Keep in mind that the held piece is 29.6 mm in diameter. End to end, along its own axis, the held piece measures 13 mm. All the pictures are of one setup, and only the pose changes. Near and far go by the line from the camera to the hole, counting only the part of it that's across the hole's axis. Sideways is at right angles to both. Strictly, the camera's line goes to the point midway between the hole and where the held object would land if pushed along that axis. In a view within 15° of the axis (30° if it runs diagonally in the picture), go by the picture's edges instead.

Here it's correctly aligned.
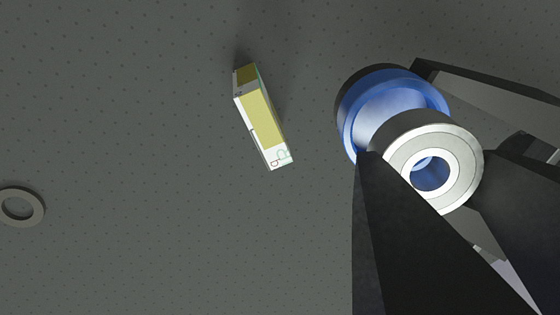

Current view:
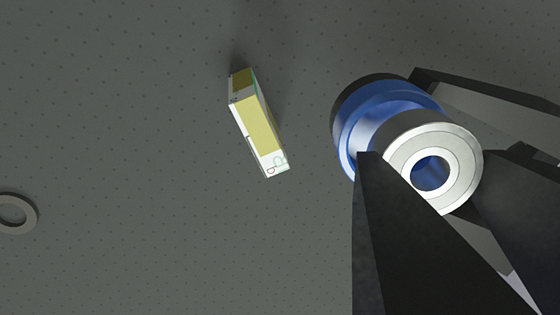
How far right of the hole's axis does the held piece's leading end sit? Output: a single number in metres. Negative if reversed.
0.002
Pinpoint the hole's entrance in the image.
[394, 145]
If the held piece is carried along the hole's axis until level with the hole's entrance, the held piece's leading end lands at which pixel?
[402, 140]

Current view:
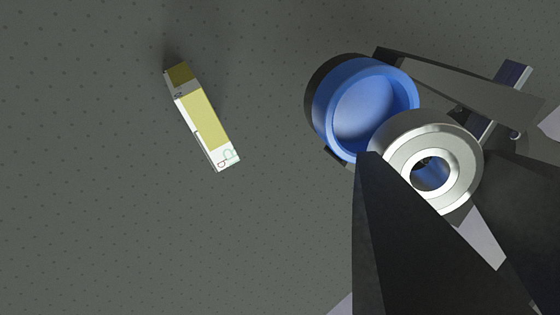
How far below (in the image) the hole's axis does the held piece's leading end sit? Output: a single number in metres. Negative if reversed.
0.002
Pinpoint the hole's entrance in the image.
[373, 117]
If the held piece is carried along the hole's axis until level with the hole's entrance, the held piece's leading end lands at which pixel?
[373, 124]

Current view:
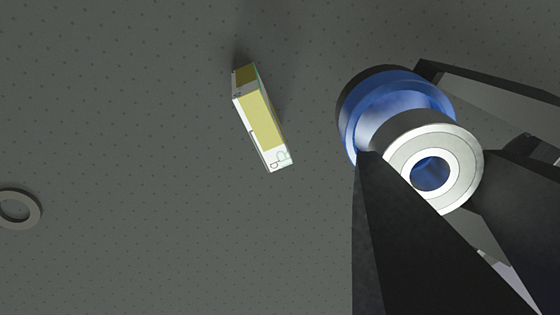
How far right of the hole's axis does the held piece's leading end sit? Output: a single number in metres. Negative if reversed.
0.000
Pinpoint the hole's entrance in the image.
[400, 134]
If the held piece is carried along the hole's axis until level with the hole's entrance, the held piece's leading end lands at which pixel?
[400, 136]

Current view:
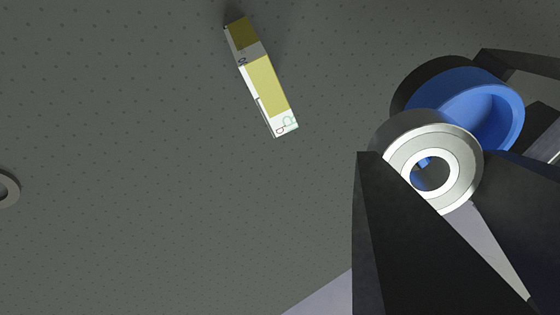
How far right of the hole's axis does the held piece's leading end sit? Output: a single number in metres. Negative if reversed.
-0.016
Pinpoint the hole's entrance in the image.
[470, 135]
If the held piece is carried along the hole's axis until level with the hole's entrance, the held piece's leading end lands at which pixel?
[401, 136]

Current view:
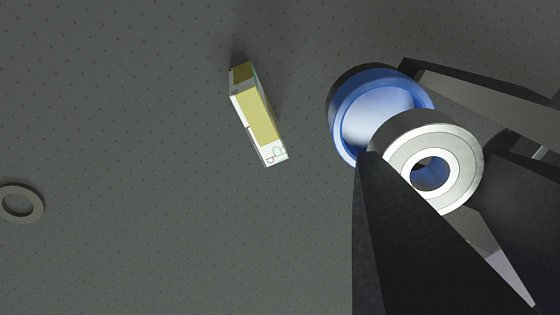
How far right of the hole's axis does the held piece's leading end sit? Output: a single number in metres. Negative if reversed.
0.003
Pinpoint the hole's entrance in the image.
[384, 128]
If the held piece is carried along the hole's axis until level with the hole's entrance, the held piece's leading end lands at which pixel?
[391, 124]

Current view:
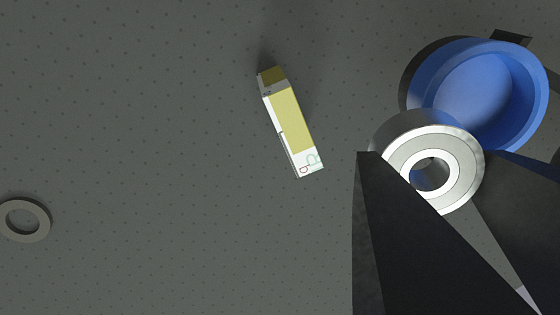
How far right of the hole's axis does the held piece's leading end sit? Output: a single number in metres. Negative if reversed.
-0.020
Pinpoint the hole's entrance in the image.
[484, 107]
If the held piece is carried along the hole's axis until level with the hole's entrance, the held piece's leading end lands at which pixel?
[413, 150]

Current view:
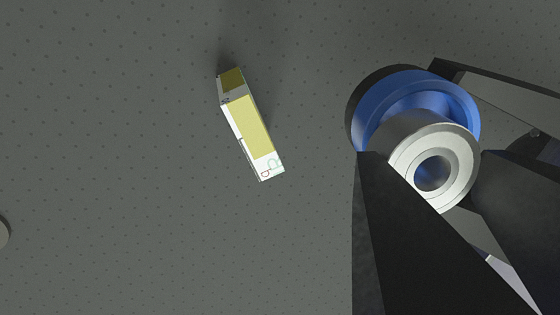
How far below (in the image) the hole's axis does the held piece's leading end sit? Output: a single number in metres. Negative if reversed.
0.006
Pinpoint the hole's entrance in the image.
[421, 139]
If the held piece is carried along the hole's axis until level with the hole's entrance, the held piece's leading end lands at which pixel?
[403, 149]
